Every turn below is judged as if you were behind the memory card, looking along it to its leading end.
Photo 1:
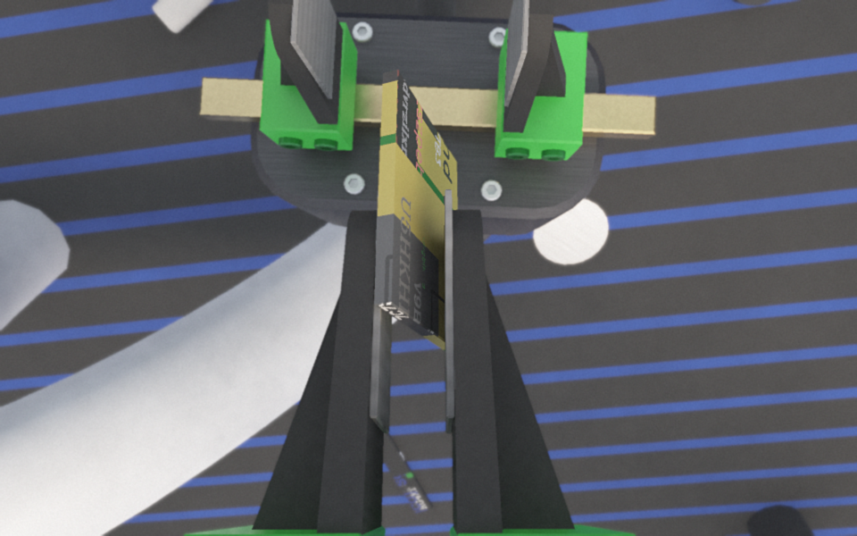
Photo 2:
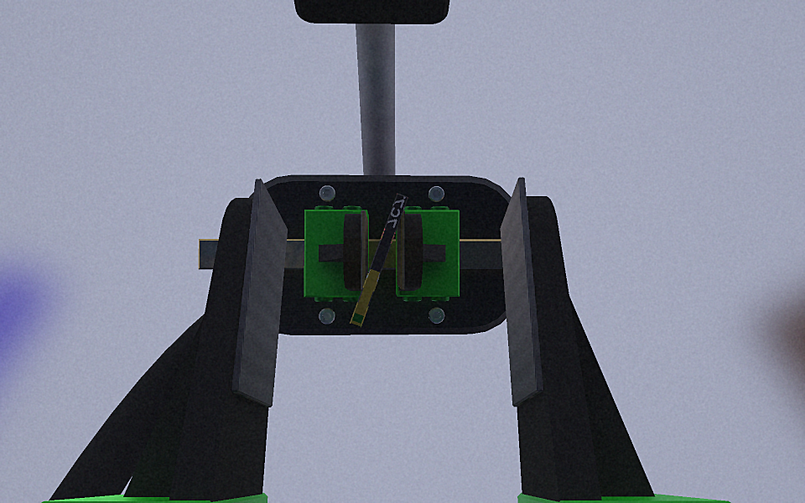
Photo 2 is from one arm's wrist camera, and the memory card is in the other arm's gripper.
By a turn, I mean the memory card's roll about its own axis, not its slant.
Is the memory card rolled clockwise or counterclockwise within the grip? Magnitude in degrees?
Counterclockwise, 20°
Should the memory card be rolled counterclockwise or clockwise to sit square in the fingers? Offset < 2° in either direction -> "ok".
Clockwise
